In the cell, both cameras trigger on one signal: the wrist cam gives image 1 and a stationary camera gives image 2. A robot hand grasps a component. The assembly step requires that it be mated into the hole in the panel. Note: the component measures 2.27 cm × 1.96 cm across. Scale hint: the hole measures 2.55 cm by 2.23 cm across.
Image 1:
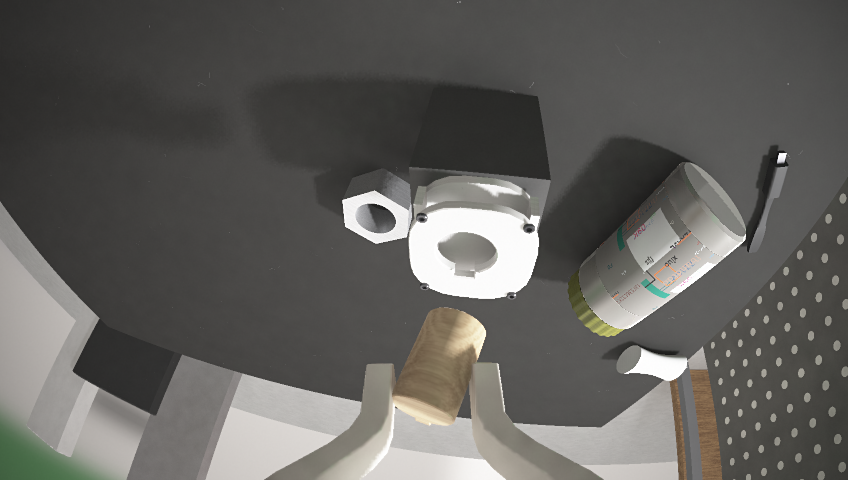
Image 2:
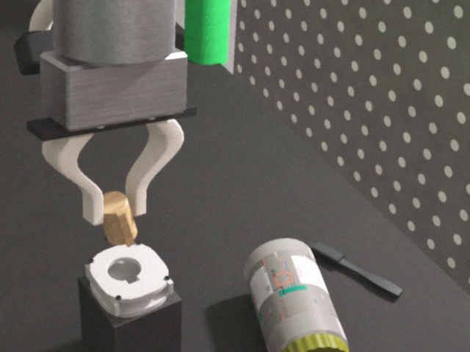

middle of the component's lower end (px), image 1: (456, 325)
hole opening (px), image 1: (465, 254)
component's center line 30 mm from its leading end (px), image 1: (421, 410)
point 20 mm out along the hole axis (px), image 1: (460, 300)
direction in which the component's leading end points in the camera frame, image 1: [0.37, -0.70, 0.62]
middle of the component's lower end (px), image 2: (122, 234)
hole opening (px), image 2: (123, 268)
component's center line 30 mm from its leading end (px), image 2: (111, 202)
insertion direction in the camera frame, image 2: [-0.05, 0.78, 0.62]
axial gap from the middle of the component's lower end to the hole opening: 30.1 mm
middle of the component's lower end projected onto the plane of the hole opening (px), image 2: (123, 268)
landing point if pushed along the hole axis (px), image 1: (465, 253)

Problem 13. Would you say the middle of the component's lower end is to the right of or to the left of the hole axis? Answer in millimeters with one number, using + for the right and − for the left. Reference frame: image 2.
-0.4

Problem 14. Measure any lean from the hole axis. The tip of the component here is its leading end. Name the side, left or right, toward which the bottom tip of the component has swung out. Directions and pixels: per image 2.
right

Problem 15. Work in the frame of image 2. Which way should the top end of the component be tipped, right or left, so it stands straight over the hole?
It should be tipped right.

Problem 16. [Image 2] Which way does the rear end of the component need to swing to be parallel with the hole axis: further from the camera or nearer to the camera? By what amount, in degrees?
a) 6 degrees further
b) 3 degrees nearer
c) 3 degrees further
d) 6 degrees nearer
a

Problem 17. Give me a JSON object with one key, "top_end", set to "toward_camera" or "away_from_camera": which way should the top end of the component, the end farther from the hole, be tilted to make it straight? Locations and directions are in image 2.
{"top_end": "away_from_camera"}
